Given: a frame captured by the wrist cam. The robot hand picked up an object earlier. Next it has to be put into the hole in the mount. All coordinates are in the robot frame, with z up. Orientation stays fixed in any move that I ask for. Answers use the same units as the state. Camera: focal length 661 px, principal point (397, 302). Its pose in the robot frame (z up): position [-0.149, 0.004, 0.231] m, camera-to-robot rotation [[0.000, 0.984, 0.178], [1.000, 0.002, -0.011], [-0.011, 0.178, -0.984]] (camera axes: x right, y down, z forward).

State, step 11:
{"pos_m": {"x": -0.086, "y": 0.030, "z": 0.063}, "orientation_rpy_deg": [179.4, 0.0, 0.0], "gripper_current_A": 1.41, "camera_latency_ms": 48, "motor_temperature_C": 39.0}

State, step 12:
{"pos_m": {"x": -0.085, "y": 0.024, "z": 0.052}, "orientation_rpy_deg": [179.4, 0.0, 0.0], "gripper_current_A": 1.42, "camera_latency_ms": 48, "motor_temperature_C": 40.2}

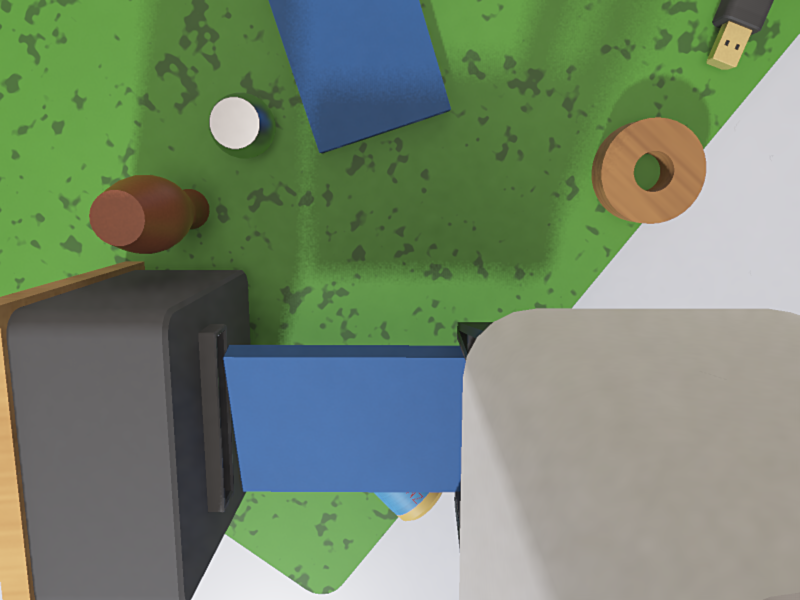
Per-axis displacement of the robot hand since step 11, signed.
{"x": 0.001, "y": -0.006, "z": -0.011}
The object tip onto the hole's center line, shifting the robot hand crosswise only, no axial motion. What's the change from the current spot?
{"x": 0.000, "y": 0.000, "z": -0.003}
